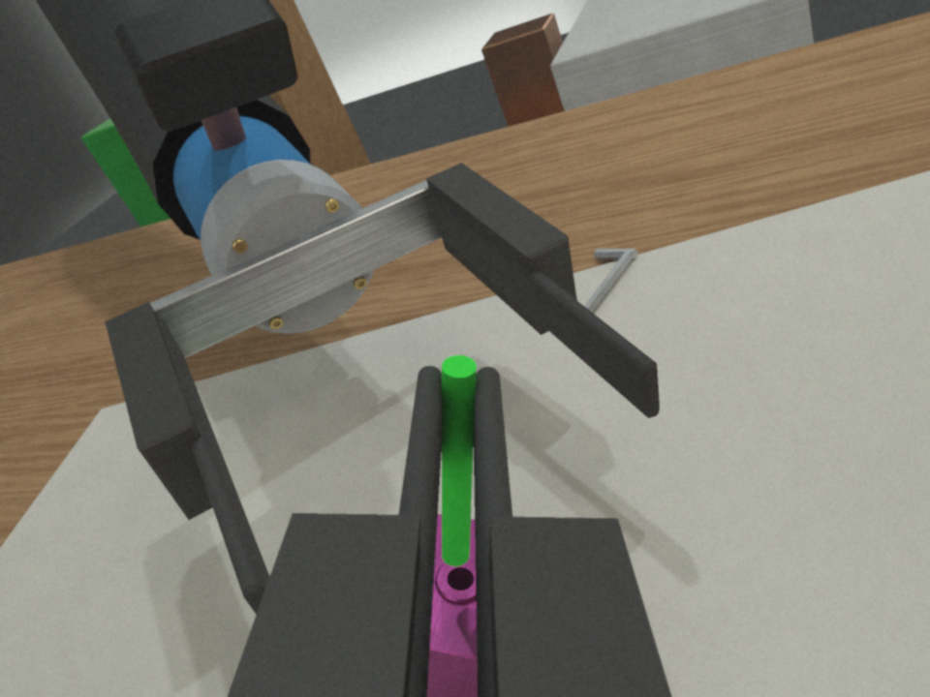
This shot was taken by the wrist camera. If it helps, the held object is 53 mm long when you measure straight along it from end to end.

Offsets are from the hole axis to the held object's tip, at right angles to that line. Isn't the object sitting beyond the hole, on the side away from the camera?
No
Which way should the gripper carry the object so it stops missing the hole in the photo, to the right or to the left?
It should carry it to the right.
